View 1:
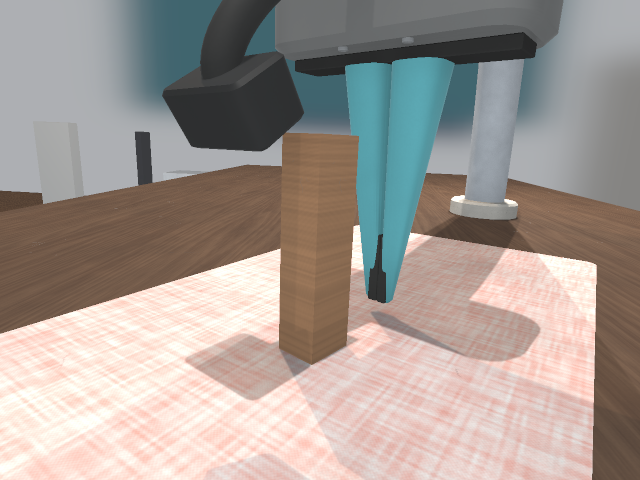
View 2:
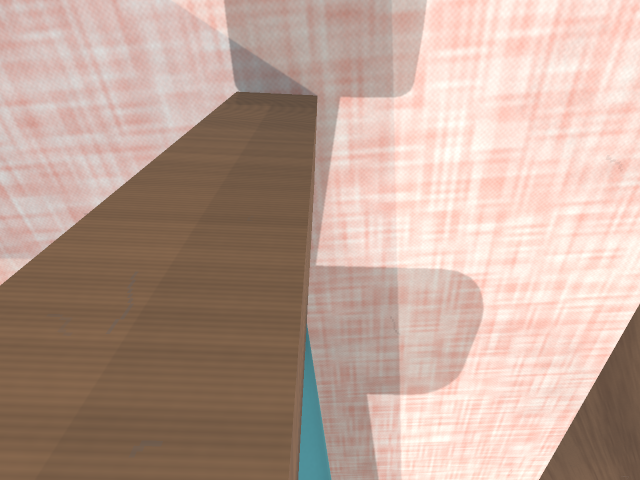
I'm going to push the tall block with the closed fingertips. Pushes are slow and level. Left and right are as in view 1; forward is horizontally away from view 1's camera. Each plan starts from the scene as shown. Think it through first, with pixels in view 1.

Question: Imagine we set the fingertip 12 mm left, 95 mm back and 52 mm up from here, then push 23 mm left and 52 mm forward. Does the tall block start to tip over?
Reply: Center of mass: (317, 247)
Path: (396, 258) to (319, 222)
The push is 59 mm up, and the edge of the base is 12 mm past the center of mass.
Tipping takes table friction over about 0.2, and most tables have more.
Answer: Yes

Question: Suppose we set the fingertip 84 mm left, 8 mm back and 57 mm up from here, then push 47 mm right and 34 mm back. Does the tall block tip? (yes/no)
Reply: Center of mass: (317, 247)
Path: (224, 194) to (316, 209)
The push is 64 mm up, and the edge of the base is 10 mm past the center of mass.
Tipping takes table friction over about 0.2, and most tables have more.
Answer: yes
